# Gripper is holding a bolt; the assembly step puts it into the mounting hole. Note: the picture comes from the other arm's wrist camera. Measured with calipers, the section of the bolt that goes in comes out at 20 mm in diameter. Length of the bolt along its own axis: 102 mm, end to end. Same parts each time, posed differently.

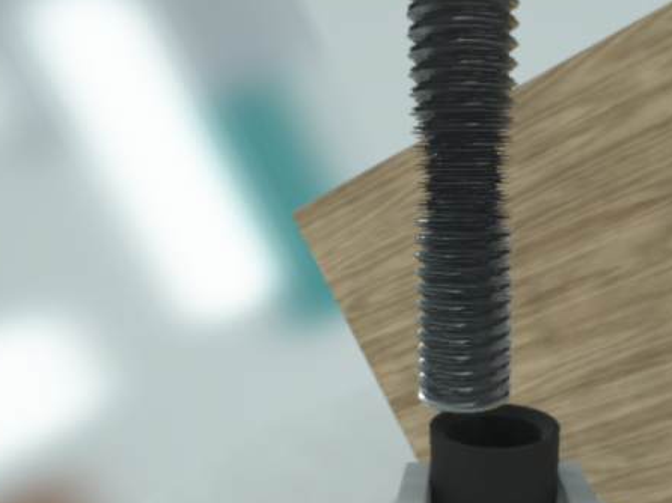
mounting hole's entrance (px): (494, 424)

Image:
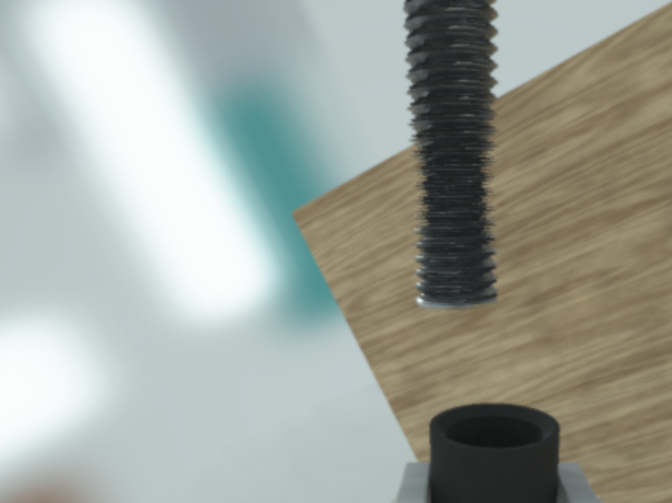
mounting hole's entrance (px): (494, 424)

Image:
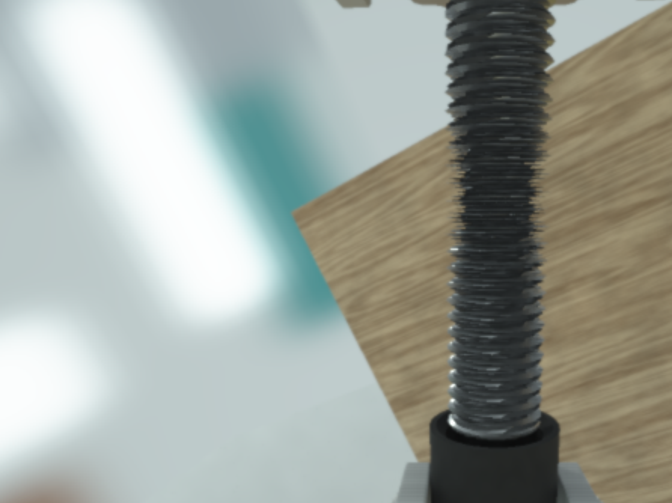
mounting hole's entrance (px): (494, 424)

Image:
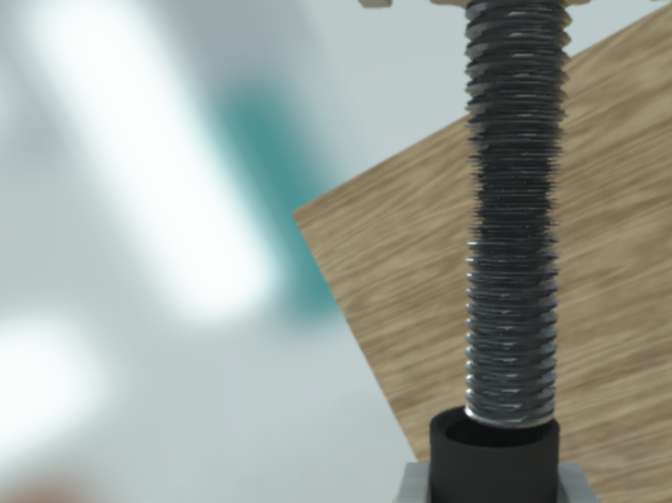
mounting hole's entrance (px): (494, 424)
